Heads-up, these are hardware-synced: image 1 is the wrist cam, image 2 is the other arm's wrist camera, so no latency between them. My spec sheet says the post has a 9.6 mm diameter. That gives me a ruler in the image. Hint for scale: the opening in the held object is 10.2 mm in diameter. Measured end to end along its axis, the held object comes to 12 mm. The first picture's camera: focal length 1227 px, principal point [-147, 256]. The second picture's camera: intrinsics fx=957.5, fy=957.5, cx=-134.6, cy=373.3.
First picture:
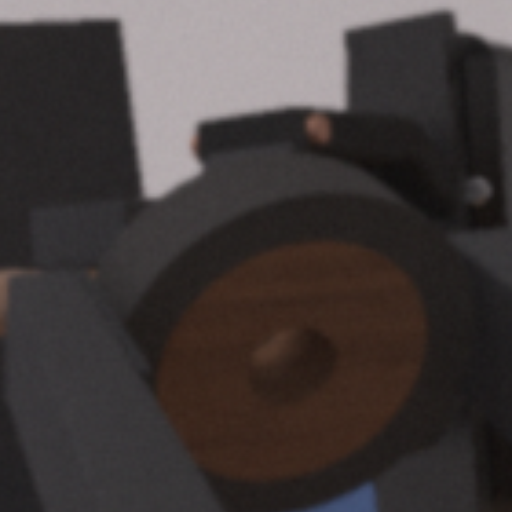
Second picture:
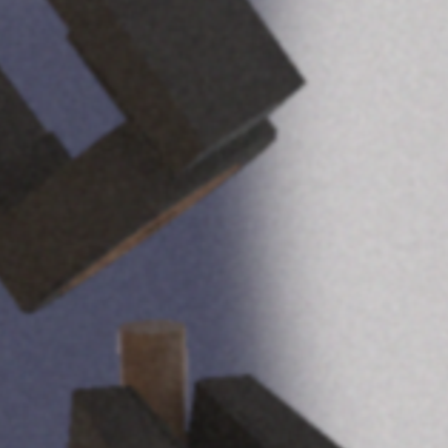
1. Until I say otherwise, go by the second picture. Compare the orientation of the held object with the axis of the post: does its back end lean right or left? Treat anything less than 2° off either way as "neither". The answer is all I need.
left

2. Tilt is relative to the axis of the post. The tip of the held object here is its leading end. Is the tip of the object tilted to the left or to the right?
The tip is tilted to the right.

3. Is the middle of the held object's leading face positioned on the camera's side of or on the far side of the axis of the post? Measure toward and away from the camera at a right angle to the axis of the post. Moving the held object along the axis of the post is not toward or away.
camera's side

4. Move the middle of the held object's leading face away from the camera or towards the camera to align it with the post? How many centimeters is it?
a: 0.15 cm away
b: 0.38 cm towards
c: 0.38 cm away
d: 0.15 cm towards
a

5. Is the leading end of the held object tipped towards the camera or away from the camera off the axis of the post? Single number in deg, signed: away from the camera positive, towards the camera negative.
-10

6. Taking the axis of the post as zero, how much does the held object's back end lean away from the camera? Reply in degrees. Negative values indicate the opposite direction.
10

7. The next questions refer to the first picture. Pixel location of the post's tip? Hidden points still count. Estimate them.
[156, 306]

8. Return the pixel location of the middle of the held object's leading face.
[248, 315]

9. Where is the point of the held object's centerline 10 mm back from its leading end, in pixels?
[285, 358]

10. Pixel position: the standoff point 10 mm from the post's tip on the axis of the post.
[214, 307]

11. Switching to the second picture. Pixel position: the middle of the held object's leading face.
[147, 231]

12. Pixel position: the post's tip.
[151, 326]

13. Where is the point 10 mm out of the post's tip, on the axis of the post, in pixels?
[150, 259]

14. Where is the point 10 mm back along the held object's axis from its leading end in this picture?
[106, 175]

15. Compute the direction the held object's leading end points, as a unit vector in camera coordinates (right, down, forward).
[0.56, 0.82, -0.09]

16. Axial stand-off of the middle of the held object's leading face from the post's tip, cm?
1.42 cm

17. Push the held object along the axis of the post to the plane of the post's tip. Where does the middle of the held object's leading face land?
[149, 328]

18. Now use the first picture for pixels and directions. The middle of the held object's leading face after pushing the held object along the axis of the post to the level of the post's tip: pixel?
[163, 312]

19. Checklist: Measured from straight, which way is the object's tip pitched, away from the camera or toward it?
The tip is pitched 21° away from the camera.
